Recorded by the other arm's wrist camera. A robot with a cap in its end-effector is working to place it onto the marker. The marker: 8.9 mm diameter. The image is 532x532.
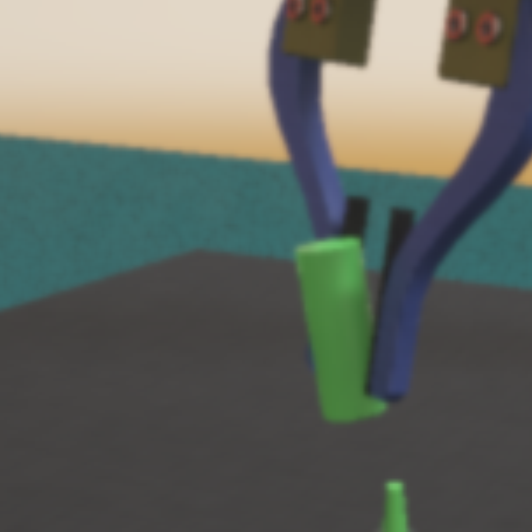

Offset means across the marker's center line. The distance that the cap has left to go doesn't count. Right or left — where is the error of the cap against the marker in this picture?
Left
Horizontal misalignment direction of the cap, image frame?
left
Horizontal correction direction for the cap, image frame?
right
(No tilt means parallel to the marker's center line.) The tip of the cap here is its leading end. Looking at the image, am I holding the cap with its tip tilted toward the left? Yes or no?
No
